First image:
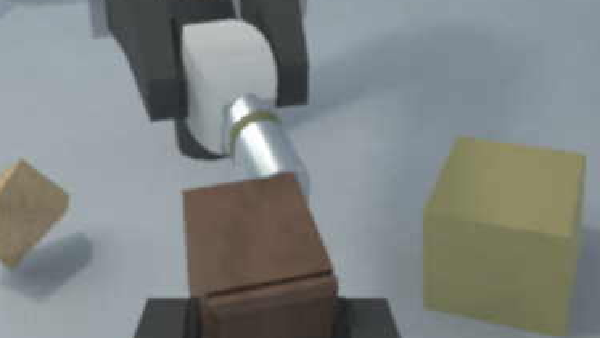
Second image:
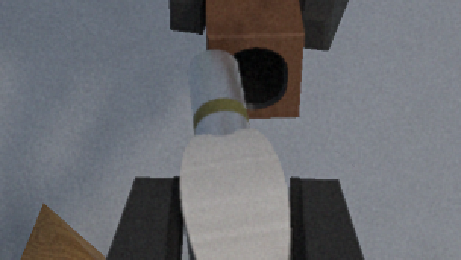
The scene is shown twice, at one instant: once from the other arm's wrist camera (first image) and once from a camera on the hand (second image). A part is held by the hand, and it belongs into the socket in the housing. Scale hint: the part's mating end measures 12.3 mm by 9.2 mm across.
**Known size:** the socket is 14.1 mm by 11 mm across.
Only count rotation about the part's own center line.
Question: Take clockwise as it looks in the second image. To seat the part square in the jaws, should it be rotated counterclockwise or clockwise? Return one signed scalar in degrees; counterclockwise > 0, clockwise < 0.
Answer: -4
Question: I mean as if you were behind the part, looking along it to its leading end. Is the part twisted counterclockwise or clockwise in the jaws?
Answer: counterclockwise
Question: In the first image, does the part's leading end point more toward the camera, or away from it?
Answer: toward
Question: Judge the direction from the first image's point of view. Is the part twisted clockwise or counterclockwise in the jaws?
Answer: clockwise
